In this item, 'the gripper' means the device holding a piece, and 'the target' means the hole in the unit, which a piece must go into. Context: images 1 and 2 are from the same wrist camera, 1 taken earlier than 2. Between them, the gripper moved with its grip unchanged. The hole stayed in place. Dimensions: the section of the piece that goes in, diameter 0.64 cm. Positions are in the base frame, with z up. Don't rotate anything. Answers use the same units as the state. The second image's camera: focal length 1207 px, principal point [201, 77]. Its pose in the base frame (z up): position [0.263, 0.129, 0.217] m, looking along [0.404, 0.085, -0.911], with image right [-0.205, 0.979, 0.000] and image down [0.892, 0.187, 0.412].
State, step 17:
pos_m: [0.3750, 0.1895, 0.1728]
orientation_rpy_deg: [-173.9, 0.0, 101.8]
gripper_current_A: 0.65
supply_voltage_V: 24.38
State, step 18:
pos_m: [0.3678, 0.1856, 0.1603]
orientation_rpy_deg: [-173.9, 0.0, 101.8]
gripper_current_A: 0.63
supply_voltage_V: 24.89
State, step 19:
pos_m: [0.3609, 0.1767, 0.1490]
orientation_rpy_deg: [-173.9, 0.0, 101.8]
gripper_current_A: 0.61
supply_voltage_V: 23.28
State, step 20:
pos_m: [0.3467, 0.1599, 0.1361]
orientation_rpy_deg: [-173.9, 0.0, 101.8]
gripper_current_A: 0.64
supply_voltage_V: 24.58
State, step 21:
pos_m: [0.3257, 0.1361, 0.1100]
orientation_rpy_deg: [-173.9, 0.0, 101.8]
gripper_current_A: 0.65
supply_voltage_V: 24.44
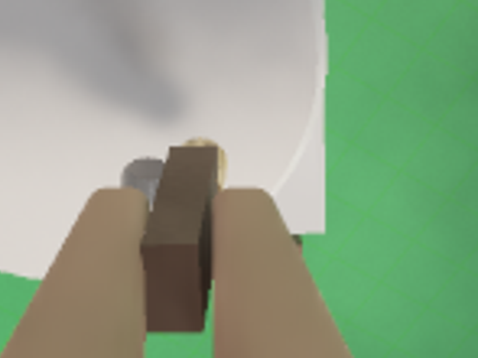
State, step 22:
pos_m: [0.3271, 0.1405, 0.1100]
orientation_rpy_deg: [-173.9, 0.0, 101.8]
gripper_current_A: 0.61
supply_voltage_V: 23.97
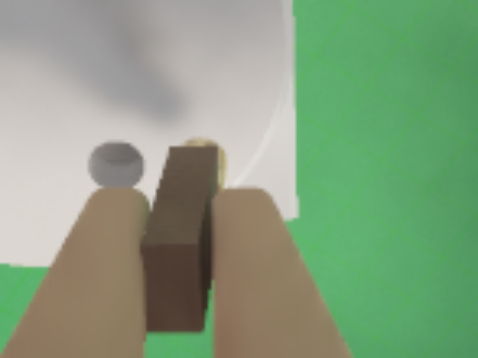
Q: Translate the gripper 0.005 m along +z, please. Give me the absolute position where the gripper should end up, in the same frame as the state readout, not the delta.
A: [0.3271, 0.1405, 0.1150]
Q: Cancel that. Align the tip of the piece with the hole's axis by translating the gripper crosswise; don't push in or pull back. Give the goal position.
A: [0.3340, 0.1310, 0.1100]
